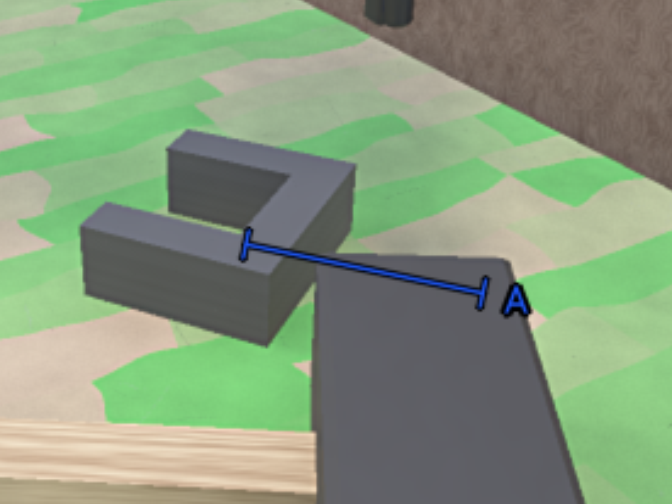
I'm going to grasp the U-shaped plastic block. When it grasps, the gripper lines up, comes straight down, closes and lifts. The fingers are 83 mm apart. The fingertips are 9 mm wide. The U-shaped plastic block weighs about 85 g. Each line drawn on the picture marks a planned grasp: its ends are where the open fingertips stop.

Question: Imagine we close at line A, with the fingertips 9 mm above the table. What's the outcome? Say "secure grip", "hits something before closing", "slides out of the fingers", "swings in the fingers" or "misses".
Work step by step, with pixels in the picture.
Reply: Open fingertips: [245, 244] and [482, 293]
Way in: clear.
The fingers overlap it by 19 mm from their tips.
Width at the pads: 17 mm
Once gripped, the pads press on it head-on.
Weight: about 85 g
Center of mass: [239, 231], 19 mm horizontally from the middle of where it's gripped
The pads can hold that.
Answer: secure grip
